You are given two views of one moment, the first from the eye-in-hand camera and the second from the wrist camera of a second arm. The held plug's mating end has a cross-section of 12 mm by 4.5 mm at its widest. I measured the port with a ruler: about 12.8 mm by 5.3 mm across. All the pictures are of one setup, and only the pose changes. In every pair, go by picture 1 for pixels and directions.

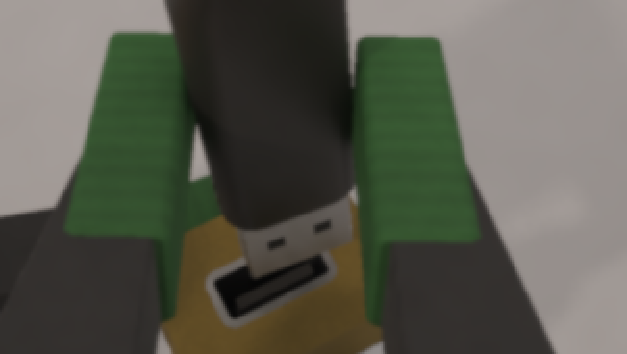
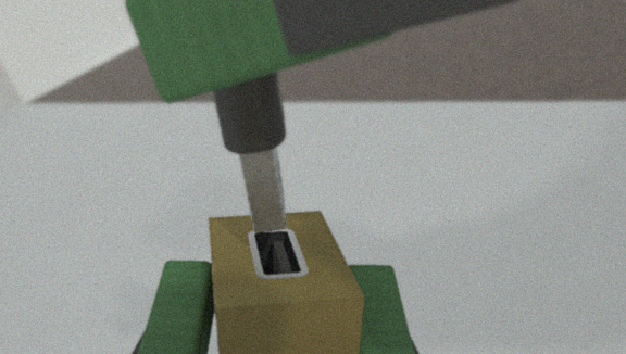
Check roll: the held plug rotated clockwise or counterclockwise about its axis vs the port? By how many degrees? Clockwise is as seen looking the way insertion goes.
Clockwise, 7°

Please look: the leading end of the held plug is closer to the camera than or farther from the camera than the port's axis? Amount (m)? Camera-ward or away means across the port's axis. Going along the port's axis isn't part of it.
Farther, 0.0021 m

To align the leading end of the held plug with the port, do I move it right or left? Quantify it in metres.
Left, 0.0027 m

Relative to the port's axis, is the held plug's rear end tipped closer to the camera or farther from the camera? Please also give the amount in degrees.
Farther, 7°

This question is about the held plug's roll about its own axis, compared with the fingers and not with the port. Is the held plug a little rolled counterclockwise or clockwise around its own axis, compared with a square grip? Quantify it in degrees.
Counterclockwise, 21°

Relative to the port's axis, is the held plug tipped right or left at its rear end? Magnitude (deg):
Left, 6°
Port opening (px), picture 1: [271, 276]

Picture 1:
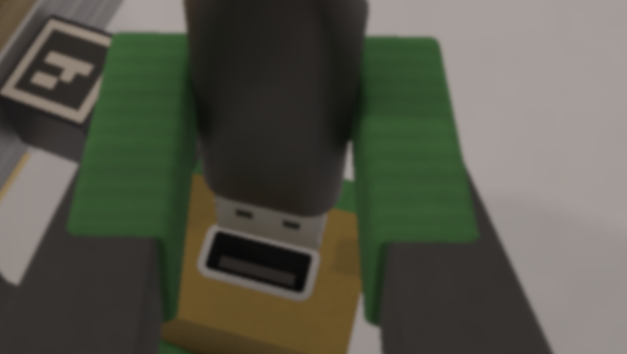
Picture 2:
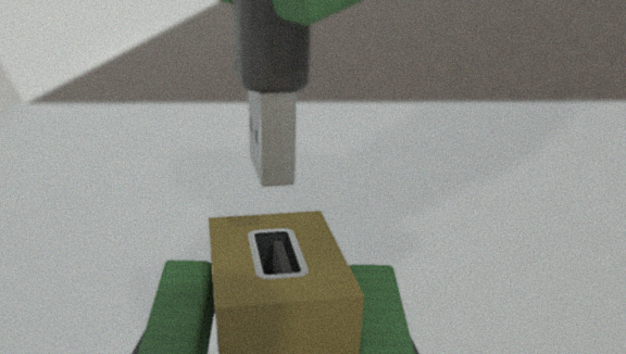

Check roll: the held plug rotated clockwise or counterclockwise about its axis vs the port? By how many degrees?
Counterclockwise, 1°

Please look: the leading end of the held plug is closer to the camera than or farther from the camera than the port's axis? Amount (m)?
Farther, 0.0001 m

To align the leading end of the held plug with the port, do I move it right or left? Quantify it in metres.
Left, 0.0016 m

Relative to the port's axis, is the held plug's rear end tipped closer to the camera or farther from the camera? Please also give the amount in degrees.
0°

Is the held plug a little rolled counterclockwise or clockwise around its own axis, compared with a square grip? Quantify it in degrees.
Clockwise, 13°

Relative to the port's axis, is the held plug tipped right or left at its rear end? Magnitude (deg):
0°
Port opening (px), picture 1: [258, 261]

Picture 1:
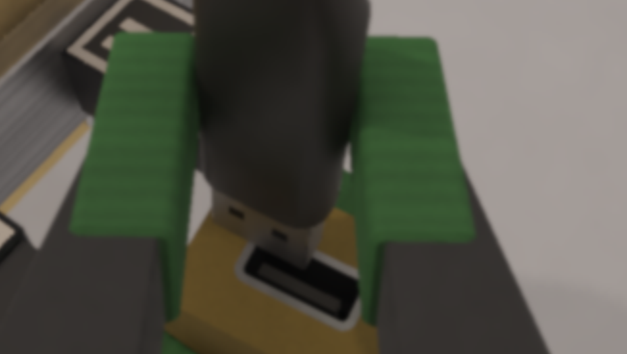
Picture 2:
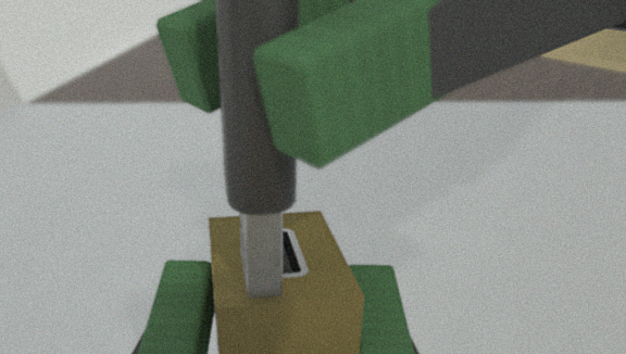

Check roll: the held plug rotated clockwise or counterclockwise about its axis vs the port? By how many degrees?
Clockwise, 1°

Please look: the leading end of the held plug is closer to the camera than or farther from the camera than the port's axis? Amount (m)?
Farther, 0.0051 m

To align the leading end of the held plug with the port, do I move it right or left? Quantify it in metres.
Right, 0.0046 m

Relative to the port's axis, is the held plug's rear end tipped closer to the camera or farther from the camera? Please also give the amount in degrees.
0°

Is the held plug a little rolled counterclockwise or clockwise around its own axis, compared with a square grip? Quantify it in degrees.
Clockwise, 27°

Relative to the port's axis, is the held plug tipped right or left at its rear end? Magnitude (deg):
0°
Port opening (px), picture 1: [302, 277]

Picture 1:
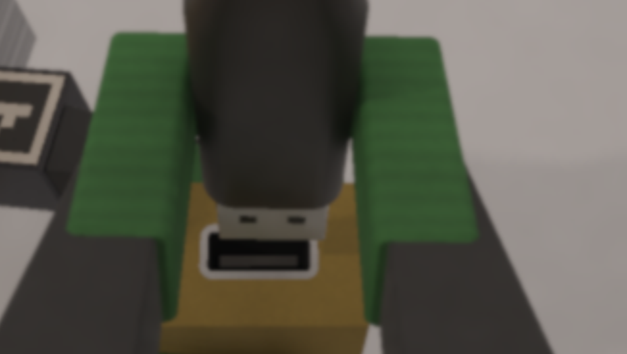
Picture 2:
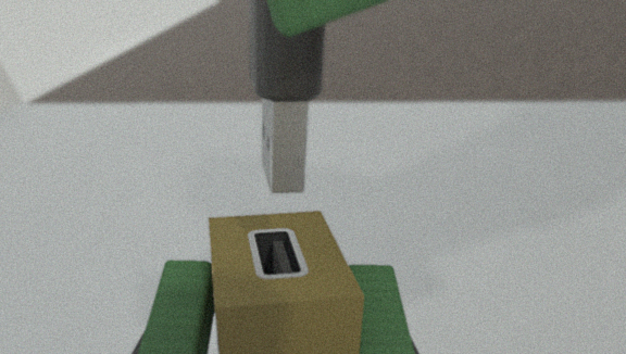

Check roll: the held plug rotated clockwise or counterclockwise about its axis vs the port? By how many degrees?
Clockwise, 1°

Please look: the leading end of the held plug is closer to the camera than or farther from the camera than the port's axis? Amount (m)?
Closer, 0.0010 m

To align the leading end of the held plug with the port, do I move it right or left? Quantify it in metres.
Left, 0.0016 m

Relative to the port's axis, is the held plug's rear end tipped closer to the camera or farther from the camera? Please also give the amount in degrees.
Closer, 1°

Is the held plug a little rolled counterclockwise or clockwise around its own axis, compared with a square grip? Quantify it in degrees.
0°

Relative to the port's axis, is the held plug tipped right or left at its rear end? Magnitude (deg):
0°
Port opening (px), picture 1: [258, 251]

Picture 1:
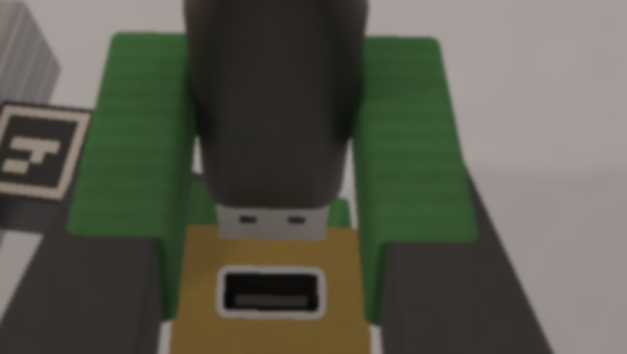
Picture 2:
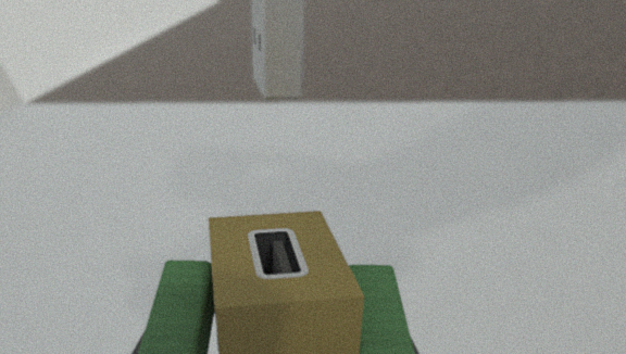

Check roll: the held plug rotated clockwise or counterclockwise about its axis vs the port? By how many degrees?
0°

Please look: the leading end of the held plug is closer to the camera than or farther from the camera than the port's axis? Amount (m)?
0.0000 m

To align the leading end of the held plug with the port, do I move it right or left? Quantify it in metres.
0.0000 m

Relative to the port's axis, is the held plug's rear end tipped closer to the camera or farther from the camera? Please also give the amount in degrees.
0°

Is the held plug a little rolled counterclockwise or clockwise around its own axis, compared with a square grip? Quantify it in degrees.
0°

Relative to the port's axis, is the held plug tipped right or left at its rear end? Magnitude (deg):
0°
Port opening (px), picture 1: [271, 292]

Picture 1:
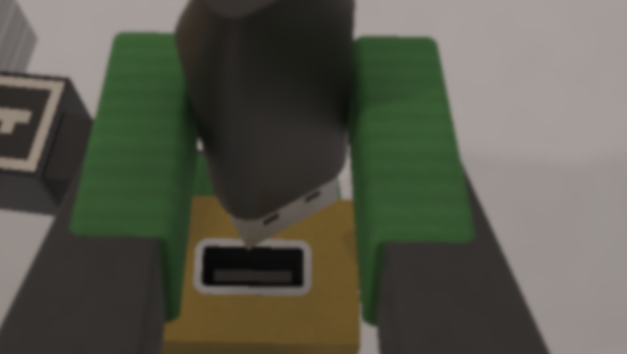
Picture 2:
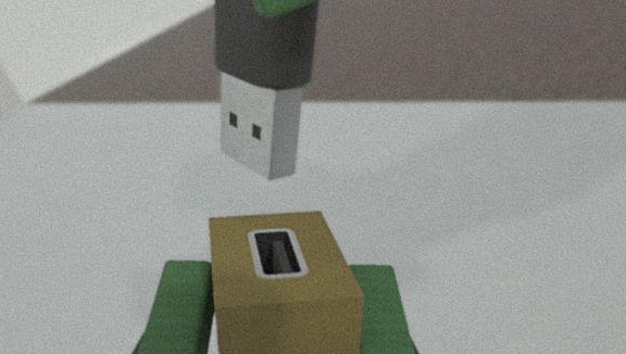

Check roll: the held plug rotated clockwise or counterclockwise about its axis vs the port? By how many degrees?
Counterclockwise, 30°

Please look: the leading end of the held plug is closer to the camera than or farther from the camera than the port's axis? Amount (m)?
Farther, 0.0022 m

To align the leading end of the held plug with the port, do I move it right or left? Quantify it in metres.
Left, 0.0037 m

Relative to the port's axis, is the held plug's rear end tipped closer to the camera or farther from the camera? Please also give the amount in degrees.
Closer, 4°

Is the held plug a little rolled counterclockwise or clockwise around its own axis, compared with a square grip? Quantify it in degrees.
Counterclockwise, 30°

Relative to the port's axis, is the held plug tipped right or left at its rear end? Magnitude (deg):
Left, 3°
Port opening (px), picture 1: [252, 266]
